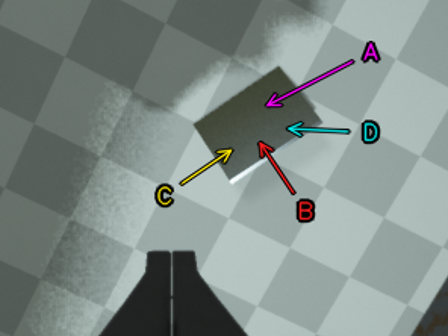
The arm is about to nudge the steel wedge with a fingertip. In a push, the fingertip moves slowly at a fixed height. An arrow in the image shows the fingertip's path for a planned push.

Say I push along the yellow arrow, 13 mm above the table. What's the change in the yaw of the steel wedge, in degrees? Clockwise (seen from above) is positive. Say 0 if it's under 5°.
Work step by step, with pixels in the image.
The push goes from (181, 183) to (230, 150).
In the image, it goes mostly right.
The center of mass is at (259, 129).
The push's line passes through the center of mass.
Pushing right, through the center of mass, slides it with almost no turn.
Answer: 0
